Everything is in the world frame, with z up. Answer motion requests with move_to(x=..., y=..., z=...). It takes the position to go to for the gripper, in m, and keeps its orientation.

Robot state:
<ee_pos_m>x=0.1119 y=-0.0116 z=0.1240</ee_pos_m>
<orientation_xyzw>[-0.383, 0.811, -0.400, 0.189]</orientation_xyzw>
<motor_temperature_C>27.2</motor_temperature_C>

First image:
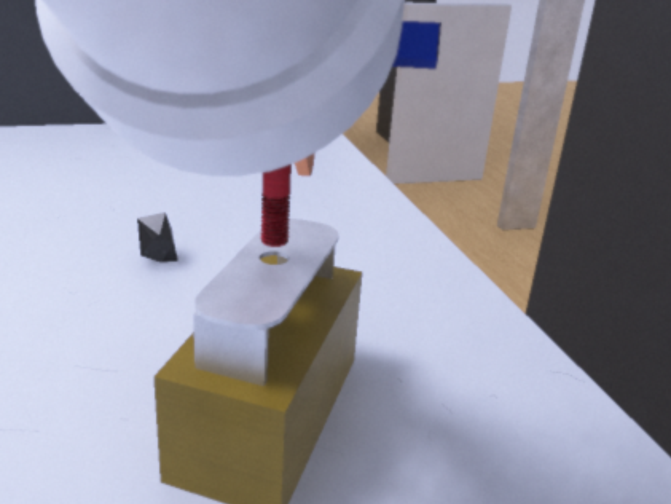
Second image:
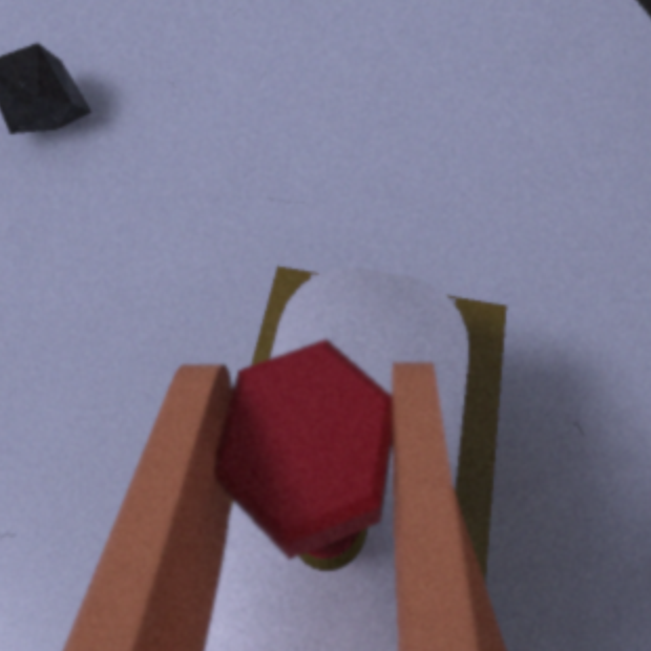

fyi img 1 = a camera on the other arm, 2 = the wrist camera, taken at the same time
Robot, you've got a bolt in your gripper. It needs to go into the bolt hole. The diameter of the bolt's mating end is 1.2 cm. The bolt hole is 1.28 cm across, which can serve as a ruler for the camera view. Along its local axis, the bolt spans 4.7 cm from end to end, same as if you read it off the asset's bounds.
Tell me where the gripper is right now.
x=0.1119 y=-0.0116 z=0.1240
